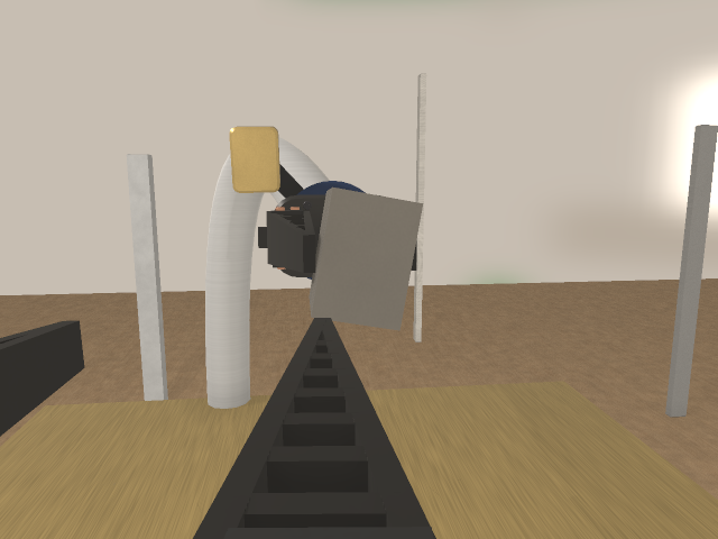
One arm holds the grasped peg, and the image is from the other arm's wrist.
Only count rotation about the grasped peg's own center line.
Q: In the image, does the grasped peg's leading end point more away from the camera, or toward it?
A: toward

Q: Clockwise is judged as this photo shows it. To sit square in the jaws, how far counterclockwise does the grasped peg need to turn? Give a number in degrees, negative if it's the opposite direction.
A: +10

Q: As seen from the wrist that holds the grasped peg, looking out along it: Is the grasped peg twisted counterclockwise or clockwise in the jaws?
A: counterclockwise
